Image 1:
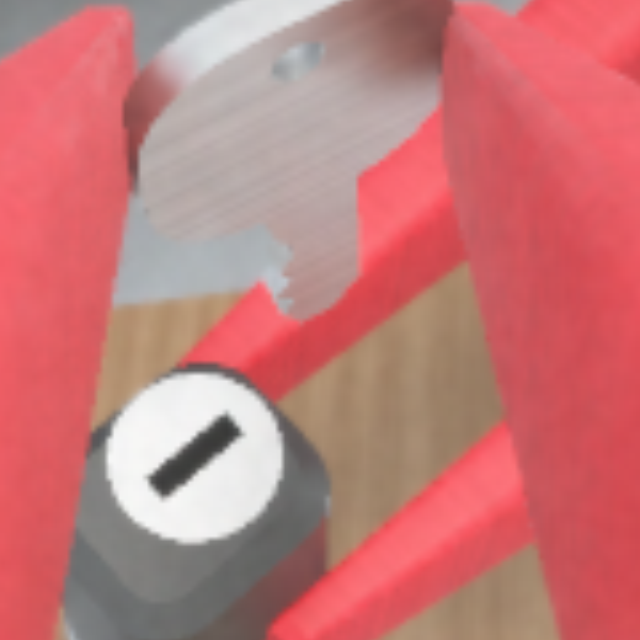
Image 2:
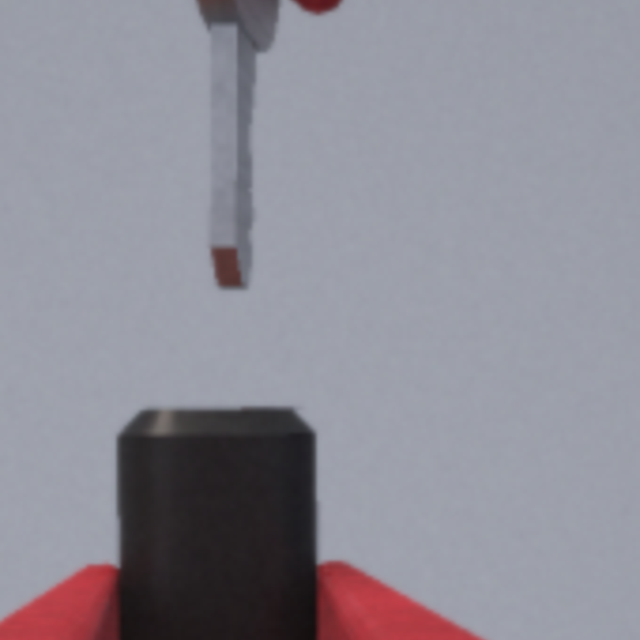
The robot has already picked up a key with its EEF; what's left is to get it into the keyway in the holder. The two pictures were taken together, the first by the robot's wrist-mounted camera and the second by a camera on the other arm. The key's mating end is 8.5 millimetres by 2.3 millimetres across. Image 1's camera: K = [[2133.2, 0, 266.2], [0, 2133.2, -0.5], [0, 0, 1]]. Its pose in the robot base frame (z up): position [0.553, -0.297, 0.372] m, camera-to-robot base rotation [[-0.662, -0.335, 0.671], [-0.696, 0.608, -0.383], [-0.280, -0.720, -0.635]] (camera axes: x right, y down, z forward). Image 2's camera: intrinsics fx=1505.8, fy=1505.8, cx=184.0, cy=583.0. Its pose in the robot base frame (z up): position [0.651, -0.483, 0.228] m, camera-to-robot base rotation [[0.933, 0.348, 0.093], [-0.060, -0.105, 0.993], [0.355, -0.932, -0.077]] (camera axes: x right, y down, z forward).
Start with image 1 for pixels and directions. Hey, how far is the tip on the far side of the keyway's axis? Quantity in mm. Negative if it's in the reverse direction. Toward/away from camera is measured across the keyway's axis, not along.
+8.2
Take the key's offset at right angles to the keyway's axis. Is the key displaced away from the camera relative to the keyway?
Yes
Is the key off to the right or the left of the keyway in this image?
The right
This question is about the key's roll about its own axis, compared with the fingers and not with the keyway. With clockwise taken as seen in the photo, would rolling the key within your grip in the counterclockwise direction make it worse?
Yes
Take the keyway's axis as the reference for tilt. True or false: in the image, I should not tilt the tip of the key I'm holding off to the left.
False
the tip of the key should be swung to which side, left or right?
left
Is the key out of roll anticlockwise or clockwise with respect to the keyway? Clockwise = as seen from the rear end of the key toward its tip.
clockwise
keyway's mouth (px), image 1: [194, 455]
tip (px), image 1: [309, 304]
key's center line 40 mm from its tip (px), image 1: [286, 46]
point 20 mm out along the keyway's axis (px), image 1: [182, 357]
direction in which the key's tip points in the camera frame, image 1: [0.05, 0.54, 0.84]
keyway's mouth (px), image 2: [229, 408]
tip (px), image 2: [233, 288]
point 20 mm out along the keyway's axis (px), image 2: [227, 197]
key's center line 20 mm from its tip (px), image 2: [235, 53]
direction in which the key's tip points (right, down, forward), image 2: [-0.01, 1.00, 0.07]
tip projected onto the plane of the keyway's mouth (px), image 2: [233, 407]
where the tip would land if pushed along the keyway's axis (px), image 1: [309, 356]
